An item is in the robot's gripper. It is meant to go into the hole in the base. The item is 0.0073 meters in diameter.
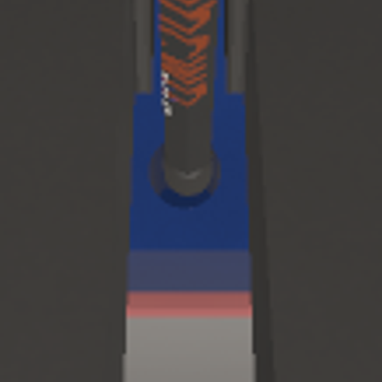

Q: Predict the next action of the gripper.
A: It's lined up and straight, so slide it straight in.
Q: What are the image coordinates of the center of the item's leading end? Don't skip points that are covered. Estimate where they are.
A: (187, 172)
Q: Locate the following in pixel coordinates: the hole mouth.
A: (184, 171)
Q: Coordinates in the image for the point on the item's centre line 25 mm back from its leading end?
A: (188, 126)
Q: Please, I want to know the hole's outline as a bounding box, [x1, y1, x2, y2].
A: [149, 135, 220, 207]
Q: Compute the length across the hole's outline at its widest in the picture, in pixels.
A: 73
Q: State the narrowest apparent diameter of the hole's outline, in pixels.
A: 72
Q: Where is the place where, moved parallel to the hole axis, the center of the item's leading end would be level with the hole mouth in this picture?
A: (187, 175)
